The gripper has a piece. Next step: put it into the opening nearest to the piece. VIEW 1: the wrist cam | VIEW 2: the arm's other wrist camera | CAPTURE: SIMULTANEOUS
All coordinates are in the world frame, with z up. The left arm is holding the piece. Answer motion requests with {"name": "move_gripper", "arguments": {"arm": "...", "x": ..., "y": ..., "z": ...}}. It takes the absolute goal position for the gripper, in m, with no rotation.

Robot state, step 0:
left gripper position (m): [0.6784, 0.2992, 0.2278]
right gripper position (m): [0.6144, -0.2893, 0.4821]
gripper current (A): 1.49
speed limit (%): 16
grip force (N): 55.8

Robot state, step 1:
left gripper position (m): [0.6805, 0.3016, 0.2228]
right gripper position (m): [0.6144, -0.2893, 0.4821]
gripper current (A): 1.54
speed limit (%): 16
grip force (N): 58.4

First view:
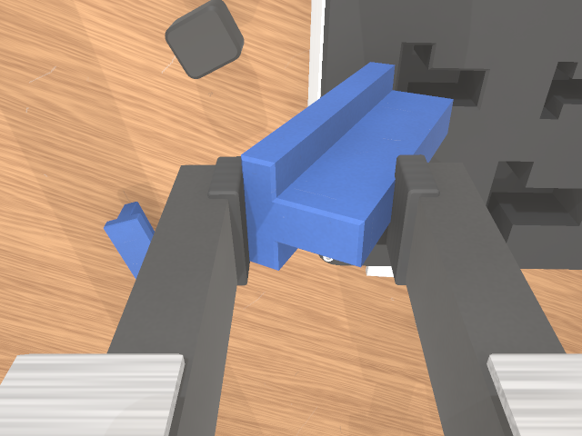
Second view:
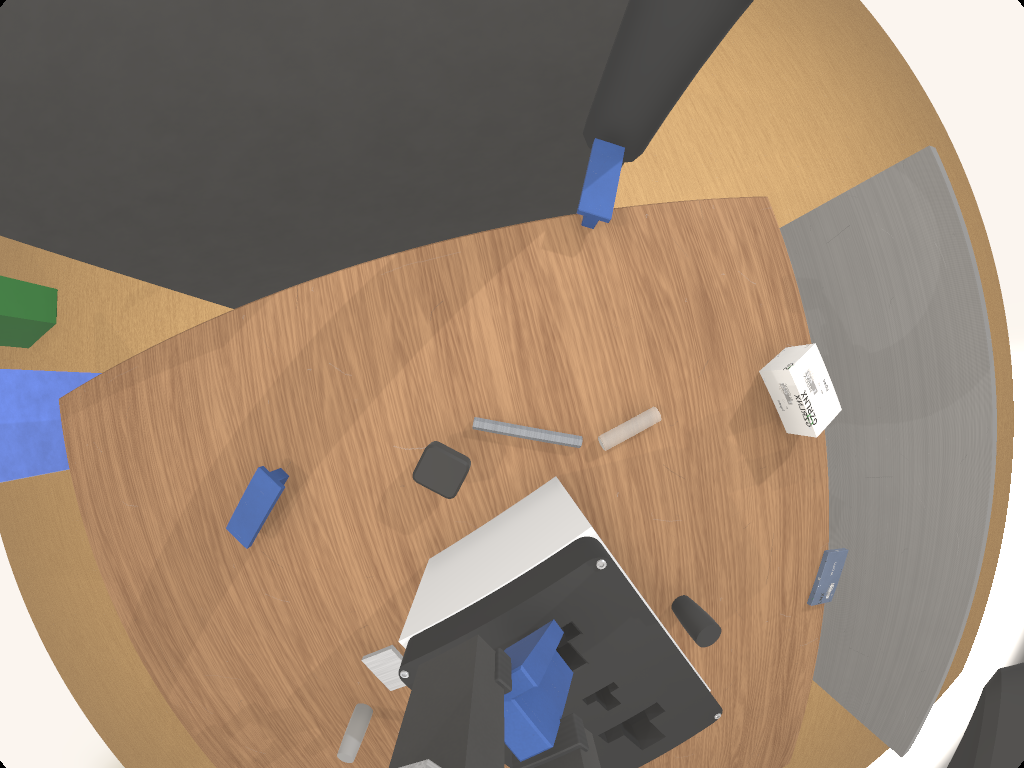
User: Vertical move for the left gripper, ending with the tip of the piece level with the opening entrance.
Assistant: {"name": "move_gripper", "arguments": {"arm": "left", "x": 0.6805, "y": 0.3016, "z": 0.2108}}
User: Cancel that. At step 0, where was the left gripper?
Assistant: [0.6784, 0.2992, 0.2278]
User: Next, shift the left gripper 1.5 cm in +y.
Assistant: {"name": "move_gripper", "arguments": {"arm": "left", "x": 0.6805, "y": 0.3166, "z": 0.2228}}
